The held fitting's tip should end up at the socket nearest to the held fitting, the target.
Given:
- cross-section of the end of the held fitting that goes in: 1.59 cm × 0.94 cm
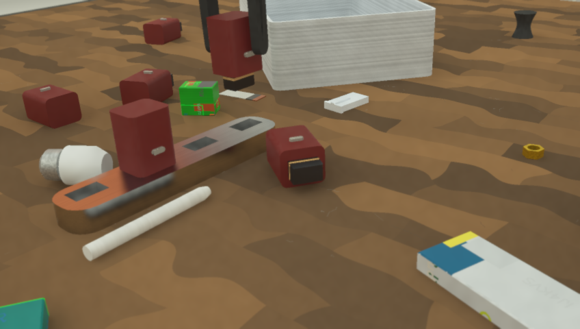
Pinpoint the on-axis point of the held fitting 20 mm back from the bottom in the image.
[236, 53]
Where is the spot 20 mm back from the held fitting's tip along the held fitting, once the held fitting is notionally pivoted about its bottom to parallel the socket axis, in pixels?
[236, 53]
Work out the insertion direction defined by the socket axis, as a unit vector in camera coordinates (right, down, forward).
[0.04, 0.91, 0.42]
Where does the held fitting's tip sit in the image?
[239, 87]
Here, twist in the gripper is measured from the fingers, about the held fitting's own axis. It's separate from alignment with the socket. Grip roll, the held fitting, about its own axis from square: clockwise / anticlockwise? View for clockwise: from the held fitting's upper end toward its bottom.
clockwise
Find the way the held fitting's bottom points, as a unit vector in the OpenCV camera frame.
[0.06, 0.91, 0.41]
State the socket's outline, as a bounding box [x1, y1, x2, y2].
[228, 118, 262, 131]
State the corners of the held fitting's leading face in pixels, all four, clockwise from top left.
[224, 89], [243, 82], [254, 84], [235, 91]
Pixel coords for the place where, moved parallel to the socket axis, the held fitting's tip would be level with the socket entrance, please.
[242, 124]
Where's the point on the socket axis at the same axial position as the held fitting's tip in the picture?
[242, 86]
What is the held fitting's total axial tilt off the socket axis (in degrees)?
1.4°
